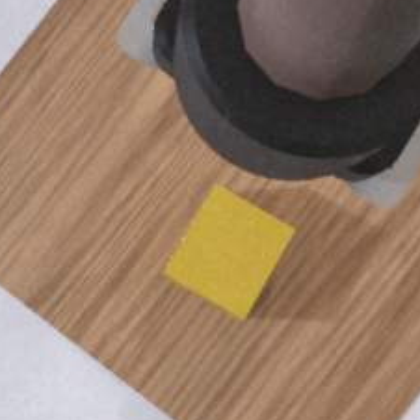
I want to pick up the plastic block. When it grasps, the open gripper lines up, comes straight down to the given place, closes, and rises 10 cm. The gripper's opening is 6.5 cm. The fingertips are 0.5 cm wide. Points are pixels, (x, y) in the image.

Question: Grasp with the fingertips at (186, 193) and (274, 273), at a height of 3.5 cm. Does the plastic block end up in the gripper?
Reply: Yes
